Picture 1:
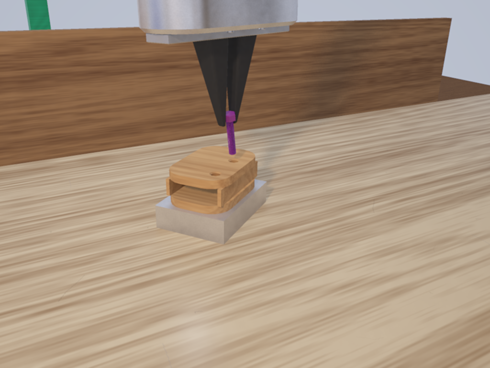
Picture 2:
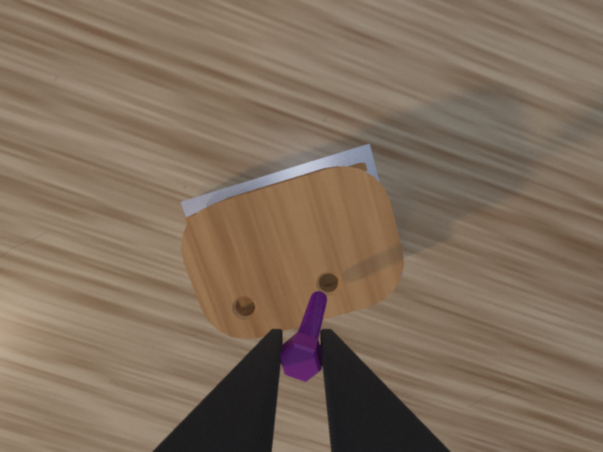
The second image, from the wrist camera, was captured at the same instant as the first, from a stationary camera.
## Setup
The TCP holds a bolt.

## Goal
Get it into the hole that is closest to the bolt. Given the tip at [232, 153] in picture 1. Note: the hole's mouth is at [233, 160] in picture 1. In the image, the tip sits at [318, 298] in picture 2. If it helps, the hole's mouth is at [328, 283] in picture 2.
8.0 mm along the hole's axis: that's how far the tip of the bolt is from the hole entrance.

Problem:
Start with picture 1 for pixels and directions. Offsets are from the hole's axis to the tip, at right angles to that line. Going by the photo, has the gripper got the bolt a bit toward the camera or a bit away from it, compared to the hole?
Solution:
A bit toward the camera, 5 mm.

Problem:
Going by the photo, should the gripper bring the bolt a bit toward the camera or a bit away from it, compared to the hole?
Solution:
A bit away from the camera, 5 mm.

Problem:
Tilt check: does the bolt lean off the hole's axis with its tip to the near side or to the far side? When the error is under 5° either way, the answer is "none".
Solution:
far side

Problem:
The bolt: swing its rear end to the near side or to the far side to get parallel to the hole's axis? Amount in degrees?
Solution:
far side, 10°

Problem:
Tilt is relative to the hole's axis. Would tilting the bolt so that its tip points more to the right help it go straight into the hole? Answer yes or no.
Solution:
no

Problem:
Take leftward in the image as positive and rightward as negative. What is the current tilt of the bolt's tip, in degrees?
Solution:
-5°
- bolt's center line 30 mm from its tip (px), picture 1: [229, 119]
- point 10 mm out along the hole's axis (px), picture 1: [233, 149]
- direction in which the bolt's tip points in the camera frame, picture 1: [0.07, 0.84, 0.54]
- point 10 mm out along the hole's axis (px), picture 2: [331, 294]
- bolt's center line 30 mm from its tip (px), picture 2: [303, 350]
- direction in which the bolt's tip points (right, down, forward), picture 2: [0.18, -0.23, 0.96]
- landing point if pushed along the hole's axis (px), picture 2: [317, 289]
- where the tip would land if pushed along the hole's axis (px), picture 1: [232, 162]
